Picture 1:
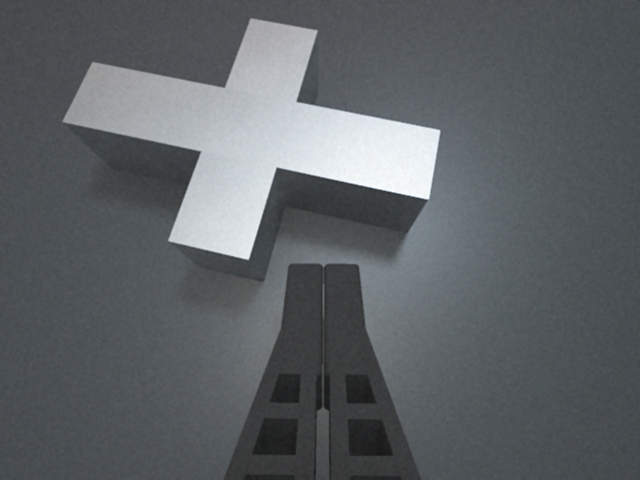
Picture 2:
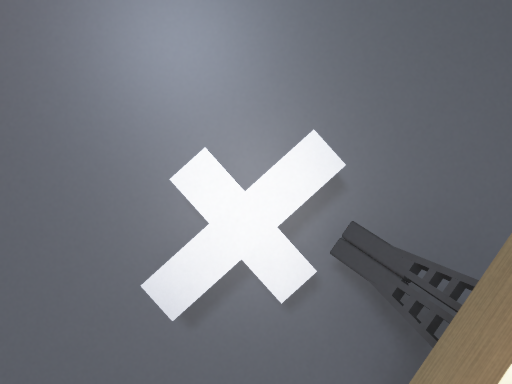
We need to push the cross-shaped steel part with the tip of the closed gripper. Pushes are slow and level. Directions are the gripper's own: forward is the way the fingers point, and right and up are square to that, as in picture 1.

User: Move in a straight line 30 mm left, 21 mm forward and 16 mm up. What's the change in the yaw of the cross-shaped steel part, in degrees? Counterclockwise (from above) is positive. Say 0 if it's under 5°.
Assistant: -23

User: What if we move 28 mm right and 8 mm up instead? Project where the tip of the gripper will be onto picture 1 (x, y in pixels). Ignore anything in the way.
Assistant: (422, 260)
